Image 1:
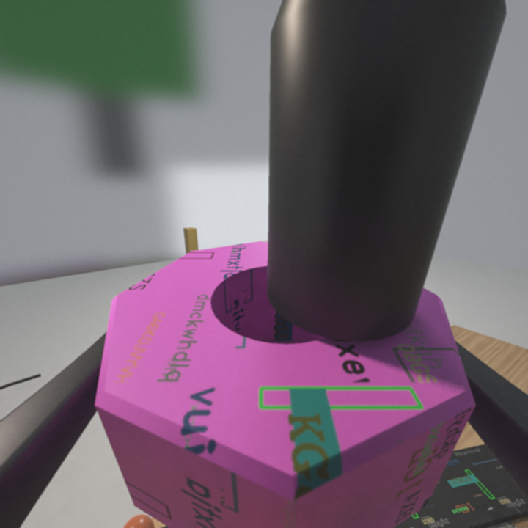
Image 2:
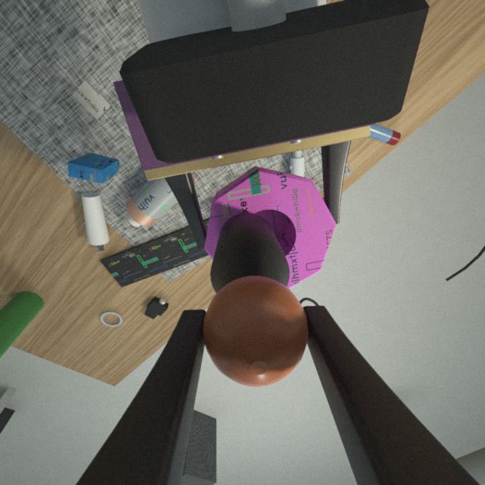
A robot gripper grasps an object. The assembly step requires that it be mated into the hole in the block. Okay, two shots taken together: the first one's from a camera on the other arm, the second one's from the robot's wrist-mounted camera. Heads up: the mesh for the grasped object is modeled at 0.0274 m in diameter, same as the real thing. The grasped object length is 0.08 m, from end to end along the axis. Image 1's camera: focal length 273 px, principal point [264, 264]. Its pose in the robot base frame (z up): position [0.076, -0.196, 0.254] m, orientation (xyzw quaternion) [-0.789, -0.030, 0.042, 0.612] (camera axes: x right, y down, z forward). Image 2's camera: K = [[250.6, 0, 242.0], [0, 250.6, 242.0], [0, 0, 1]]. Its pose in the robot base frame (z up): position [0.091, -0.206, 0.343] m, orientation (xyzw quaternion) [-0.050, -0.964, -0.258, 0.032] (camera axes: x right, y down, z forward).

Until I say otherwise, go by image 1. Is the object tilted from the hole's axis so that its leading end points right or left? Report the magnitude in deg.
0.5° left
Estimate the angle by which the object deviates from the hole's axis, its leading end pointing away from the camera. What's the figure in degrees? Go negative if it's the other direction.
0.4
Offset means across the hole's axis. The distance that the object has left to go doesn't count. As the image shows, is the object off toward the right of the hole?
Yes
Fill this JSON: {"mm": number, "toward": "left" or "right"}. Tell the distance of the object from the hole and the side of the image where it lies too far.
{"mm": 10.8, "toward": "right"}
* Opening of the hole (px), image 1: [281, 295]
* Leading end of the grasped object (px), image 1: [336, 294]
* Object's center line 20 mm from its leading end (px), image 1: [351, 191]
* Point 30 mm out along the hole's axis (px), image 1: [286, 129]
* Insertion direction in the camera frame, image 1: [0.00, 0.90, 0.43]
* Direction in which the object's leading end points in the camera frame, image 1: [-0.01, 0.90, 0.44]
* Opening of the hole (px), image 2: [268, 237]
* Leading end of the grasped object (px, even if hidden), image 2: [246, 239]
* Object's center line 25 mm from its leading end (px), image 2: [248, 259]
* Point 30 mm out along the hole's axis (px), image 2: [277, 261]
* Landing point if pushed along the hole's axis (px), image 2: [246, 239]
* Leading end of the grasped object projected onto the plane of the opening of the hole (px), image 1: [336, 298]
